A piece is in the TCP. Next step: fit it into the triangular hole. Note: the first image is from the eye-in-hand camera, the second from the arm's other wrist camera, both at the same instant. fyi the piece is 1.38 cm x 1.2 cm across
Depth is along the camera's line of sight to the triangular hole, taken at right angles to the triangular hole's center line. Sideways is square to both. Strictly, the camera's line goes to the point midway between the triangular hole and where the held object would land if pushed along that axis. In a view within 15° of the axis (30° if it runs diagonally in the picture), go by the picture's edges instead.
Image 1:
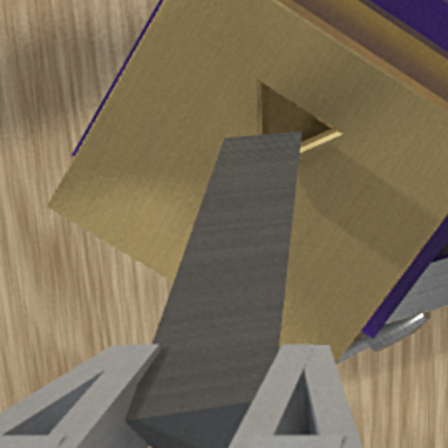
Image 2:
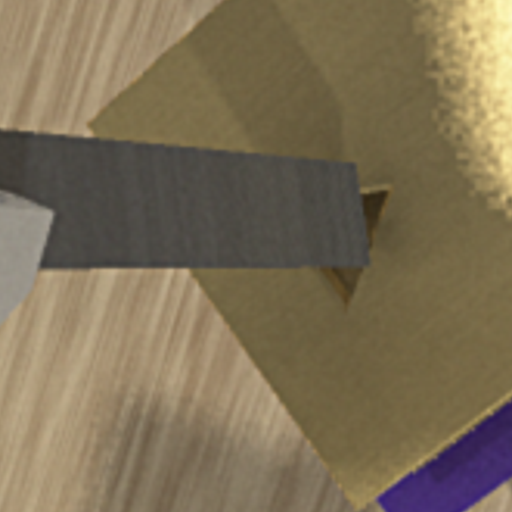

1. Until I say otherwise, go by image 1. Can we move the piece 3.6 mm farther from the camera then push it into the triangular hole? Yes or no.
No. That move goes the wrong way. Tilt the piece's tail end 11° left and 11° farther from the camera, pivoting on its tip. Twist it 34° clockwise, as seen from its tail end. Move the piece 3.6 mm closer to the camera. Then guide it straight in.
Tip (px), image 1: (265, 154)
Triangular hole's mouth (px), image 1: (285, 128)
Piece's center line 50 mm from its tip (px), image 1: (231, 315)
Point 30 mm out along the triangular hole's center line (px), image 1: (220, 205)
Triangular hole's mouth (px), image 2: (334, 233)
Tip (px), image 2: (339, 220)
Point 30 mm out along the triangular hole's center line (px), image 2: (239, 249)
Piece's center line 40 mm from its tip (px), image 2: (119, 212)
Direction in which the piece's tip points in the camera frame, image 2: [0.53, 0.03, 0.84]
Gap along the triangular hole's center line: 5.6 mm
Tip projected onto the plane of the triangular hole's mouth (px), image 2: (354, 218)
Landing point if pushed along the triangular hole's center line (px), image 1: (275, 142)
